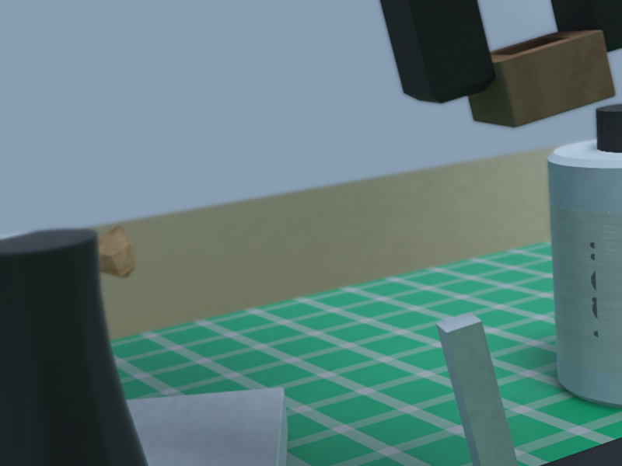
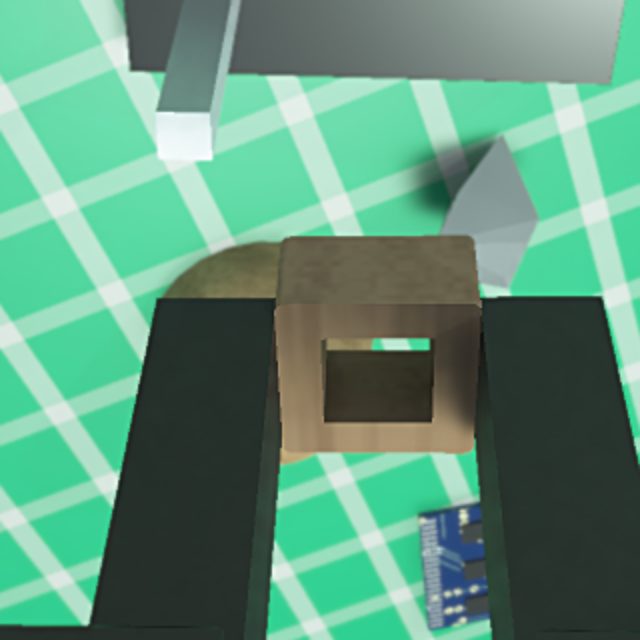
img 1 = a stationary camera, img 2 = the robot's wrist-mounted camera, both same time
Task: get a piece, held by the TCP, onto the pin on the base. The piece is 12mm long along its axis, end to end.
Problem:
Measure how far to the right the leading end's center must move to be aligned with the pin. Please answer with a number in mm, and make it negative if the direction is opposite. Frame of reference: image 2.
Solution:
-26
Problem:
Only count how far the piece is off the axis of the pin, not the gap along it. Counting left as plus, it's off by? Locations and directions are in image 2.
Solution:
-26 mm
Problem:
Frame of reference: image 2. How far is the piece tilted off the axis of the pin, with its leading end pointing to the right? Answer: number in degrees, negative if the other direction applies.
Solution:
0
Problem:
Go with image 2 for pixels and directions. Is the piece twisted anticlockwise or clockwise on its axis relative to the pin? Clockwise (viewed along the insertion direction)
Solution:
anticlockwise
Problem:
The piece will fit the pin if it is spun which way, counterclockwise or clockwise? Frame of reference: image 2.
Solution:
clockwise
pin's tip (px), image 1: (458, 322)
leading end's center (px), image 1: (542, 109)
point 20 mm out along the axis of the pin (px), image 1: (433, 223)
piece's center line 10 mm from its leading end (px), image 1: (530, 57)
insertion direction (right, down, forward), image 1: [0.27, 0.94, 0.21]
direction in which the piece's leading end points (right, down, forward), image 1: [0.27, 0.94, 0.21]
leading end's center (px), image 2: (377, 310)
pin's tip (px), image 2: (183, 136)
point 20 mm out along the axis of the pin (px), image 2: (165, 222)
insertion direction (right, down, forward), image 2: [0.04, -0.63, 0.78]
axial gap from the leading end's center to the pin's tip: 35 mm
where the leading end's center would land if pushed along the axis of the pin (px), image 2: (377, 146)
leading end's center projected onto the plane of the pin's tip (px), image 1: (582, 282)
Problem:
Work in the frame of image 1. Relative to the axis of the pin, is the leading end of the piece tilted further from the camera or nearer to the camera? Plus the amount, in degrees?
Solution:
0°
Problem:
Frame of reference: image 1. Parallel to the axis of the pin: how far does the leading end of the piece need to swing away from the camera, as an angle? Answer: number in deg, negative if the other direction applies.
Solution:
0
